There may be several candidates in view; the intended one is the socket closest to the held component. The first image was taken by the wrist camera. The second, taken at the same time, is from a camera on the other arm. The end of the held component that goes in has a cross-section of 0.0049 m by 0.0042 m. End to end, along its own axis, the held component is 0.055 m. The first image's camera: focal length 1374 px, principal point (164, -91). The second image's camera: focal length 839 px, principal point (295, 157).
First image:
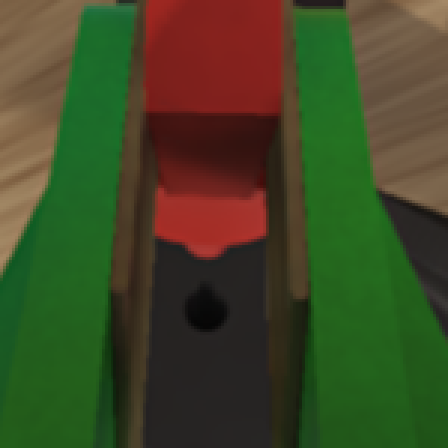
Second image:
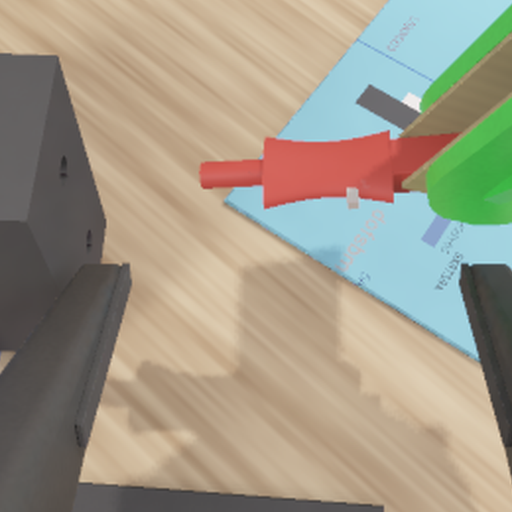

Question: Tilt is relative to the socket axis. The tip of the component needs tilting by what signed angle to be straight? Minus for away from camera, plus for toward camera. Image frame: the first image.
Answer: +10°
